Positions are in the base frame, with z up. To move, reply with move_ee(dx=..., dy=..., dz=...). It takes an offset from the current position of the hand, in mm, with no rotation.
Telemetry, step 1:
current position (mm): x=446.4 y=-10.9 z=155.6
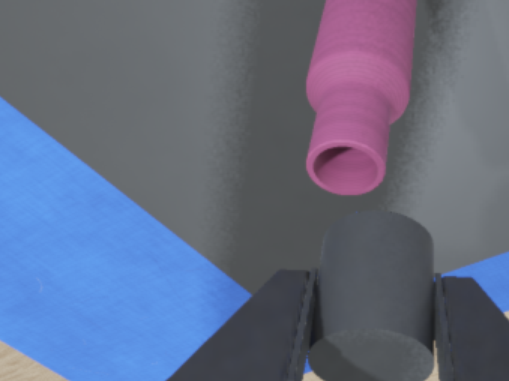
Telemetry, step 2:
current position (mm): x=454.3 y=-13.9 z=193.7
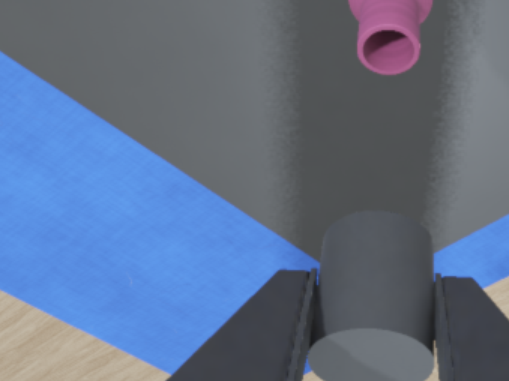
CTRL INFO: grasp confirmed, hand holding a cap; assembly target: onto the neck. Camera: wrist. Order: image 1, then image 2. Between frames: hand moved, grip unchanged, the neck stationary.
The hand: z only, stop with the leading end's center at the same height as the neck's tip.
move_ee(dx=0.0, dy=0.0, dz=-47.5)
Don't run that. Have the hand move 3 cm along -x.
move_ee(dx=-30.0, dy=0.0, dz=0.0)
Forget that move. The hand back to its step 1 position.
move_ee(dx=-7.9, dy=3.0, dz=-38.1)
